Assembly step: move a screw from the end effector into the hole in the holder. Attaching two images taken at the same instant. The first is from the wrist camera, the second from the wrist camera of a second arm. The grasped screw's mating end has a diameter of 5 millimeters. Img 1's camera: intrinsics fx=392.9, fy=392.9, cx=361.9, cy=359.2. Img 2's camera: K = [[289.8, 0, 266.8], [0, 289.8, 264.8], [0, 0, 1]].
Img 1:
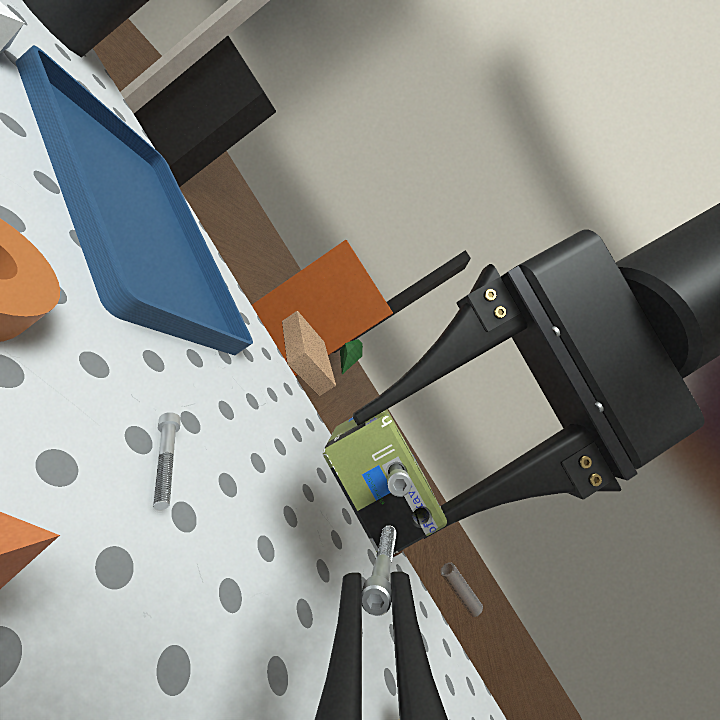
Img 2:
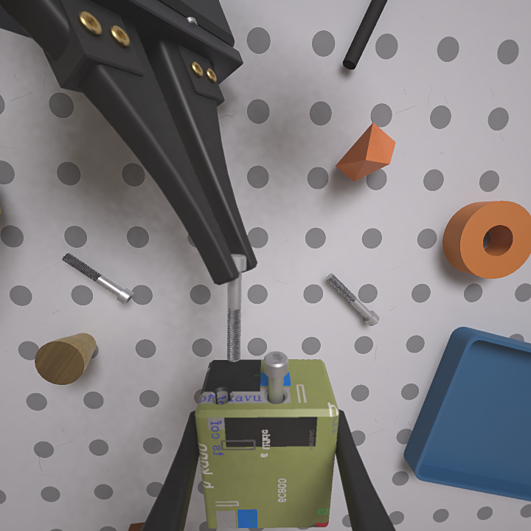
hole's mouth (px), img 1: (421, 516)
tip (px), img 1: (389, 532)
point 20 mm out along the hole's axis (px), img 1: (430, 542)
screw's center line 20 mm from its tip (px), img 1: (383, 563)
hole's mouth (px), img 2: (221, 395)
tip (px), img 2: (233, 358)
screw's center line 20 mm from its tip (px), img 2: (234, 306)
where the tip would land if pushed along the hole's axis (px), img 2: (234, 372)
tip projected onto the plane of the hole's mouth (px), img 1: (388, 525)

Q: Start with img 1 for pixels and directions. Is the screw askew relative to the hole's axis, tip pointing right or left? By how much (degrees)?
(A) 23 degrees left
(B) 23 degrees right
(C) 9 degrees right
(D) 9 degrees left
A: C

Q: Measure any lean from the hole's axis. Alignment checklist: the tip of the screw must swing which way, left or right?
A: left

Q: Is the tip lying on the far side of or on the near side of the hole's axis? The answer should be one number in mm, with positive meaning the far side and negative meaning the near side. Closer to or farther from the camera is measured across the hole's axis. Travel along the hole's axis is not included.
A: 0

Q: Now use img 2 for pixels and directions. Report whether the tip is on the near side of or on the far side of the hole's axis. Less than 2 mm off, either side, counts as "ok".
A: far side

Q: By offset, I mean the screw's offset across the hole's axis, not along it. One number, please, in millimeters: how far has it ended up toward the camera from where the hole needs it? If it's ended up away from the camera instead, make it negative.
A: -11 mm

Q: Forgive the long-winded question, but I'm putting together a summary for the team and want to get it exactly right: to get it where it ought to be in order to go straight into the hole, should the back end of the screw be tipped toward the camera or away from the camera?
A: Toward

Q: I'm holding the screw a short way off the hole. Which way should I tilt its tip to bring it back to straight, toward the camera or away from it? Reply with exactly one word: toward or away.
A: away
